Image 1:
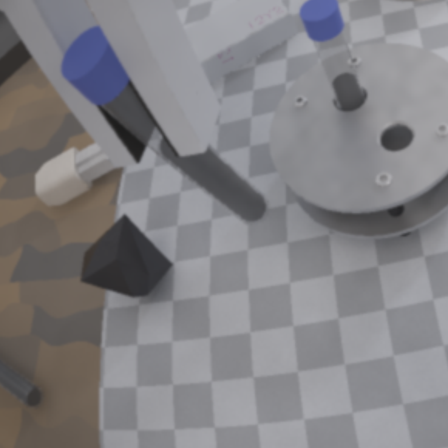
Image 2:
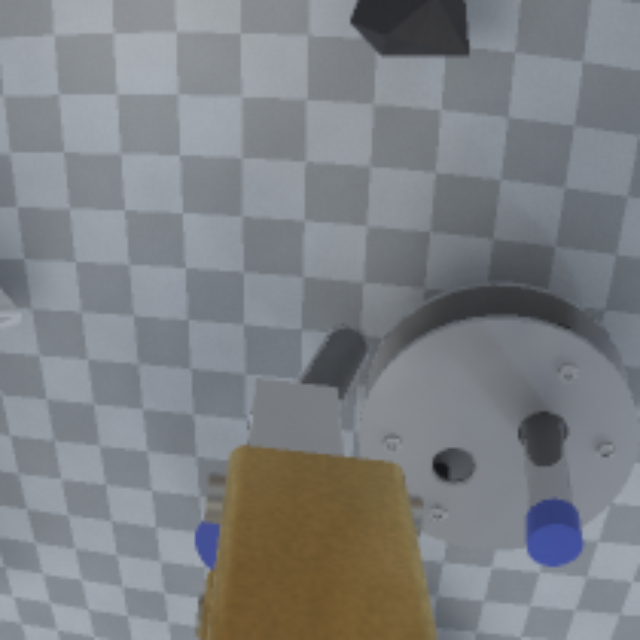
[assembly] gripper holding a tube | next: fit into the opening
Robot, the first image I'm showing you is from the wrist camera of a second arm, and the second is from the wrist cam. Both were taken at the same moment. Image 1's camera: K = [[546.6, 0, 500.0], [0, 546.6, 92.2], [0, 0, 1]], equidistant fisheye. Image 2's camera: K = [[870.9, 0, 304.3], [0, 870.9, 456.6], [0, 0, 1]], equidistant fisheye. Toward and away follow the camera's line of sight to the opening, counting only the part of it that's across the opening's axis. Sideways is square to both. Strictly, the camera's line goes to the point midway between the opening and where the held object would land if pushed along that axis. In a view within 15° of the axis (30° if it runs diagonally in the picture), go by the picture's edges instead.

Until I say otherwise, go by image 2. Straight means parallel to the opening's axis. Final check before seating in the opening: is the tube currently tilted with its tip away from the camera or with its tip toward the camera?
It is tilted with its tip 4.6° away from the camera.
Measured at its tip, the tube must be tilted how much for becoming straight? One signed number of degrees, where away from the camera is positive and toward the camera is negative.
-4.6°
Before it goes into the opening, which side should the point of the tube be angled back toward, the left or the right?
It should be angled back toward the left.
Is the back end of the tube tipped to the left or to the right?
left
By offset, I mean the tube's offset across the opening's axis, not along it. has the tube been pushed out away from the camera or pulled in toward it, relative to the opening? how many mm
pulled in toward the camera, 36.6 mm
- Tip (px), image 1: (255, 210)
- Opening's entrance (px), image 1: (395, 135)
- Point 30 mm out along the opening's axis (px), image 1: (373, 61)
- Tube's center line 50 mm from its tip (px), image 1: (132, 101)
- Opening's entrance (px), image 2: (453, 467)
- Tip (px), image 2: (349, 342)
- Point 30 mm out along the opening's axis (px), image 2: (450, 560)
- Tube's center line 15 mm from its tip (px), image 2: (329, 377)
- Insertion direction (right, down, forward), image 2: [0.15, -0.60, 0.79]
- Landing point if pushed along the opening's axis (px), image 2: (356, 310)
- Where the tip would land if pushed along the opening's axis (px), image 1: (275, 234)
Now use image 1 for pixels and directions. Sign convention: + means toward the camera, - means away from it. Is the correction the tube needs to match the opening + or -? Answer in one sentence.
The correction is -.
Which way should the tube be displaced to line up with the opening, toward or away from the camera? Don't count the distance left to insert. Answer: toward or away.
away
